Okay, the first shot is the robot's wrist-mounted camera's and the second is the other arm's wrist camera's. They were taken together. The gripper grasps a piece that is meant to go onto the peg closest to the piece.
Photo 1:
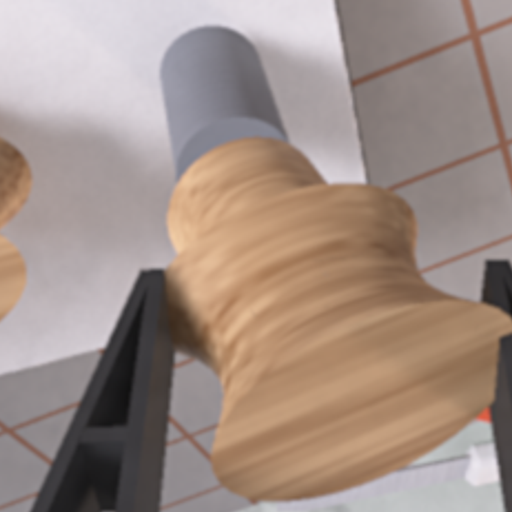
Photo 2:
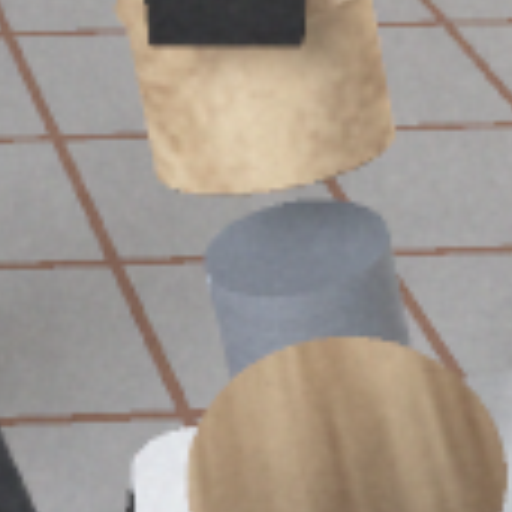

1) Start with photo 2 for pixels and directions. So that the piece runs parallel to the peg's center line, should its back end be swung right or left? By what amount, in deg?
2° left
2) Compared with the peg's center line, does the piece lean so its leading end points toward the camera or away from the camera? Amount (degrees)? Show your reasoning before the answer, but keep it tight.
Leading end at [274, 154]
10 mm back along its center line: [254, 49]
If it were straight, that would be at [253, 57]
The difference has a component of 9.1 px away from the camera
At about 4.89 px/mm, that's 9.1 / 4.89 = 1.9 mm
Its back end leans asin(1.9 / 10) = 11° that way, so its leading end points toward the camera
Answer: 11° toward
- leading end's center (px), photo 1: [245, 208]
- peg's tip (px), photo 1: [236, 171]
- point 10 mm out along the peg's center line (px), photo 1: [245, 208]
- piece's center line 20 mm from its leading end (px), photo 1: [299, 290]
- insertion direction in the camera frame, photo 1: [-0.21, -0.54, 0.82]
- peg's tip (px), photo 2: [295, 246]
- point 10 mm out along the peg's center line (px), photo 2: [274, 153]
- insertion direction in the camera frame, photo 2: [0.29, 0.86, 0.42]
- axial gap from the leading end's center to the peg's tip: 9.9 mm
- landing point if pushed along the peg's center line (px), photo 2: [294, 247]
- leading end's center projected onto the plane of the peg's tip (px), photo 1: [236, 171]
